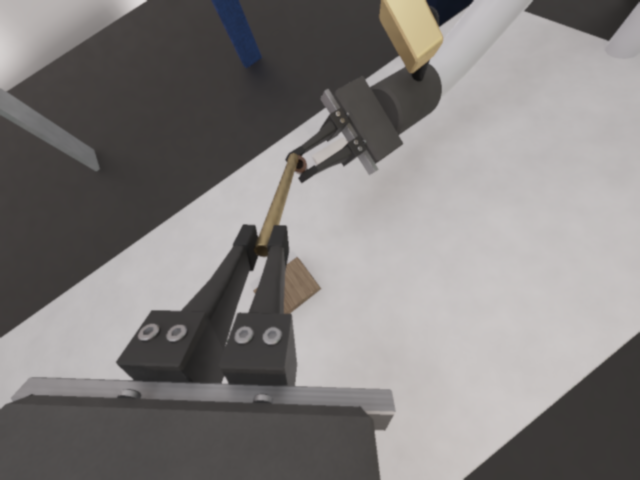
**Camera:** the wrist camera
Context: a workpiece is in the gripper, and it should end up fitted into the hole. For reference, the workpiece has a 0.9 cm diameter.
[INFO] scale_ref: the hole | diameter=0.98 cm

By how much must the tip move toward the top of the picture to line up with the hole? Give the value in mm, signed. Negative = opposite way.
-5
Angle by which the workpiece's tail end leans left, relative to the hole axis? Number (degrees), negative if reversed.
3
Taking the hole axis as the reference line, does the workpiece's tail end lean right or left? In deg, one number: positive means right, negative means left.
-3
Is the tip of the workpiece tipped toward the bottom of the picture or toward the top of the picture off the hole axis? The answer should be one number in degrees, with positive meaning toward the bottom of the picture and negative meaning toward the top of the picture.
-28
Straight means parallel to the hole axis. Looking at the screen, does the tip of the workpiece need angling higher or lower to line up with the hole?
Lower
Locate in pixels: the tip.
[293, 157]
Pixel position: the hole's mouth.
[298, 164]
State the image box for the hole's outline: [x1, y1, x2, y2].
[293, 158, 303, 169]
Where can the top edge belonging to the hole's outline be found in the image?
[298, 158]
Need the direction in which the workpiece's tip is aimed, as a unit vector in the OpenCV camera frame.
[0.03, -0.61, 0.79]
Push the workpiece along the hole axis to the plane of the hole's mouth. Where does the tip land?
[294, 158]
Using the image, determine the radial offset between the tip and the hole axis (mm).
7 mm
